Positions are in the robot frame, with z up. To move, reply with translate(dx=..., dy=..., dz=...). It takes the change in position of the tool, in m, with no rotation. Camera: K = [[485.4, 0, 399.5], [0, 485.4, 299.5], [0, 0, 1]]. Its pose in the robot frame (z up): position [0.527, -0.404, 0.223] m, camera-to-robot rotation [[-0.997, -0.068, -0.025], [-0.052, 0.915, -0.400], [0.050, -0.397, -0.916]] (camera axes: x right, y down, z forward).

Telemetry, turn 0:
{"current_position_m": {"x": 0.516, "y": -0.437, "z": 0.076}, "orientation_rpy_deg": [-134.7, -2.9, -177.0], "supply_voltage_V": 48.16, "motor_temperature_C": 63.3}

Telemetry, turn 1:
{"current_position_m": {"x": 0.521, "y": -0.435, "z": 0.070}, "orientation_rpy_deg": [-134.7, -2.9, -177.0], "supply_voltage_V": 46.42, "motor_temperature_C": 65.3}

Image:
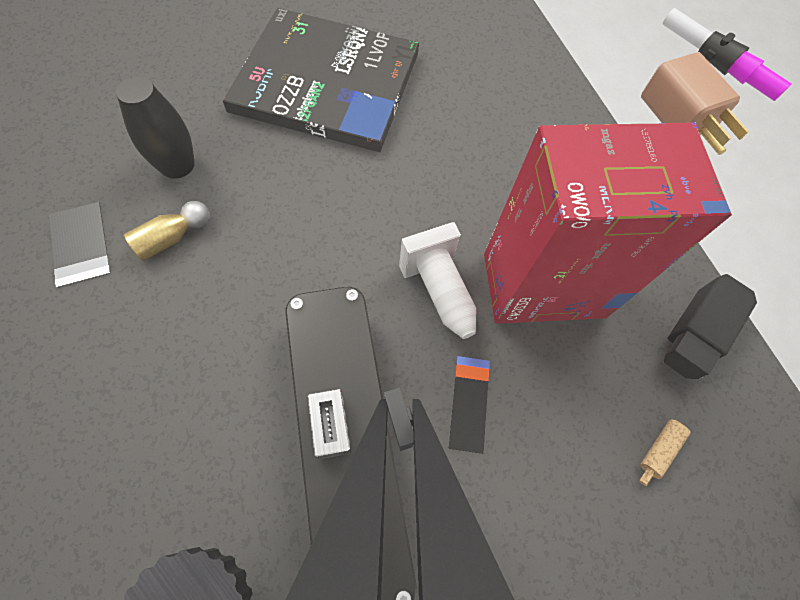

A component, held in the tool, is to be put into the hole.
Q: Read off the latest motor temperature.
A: 65.3 C

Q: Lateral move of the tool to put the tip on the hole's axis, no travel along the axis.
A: translate(dx=0.027, dy=-0.003, dz=0.000)
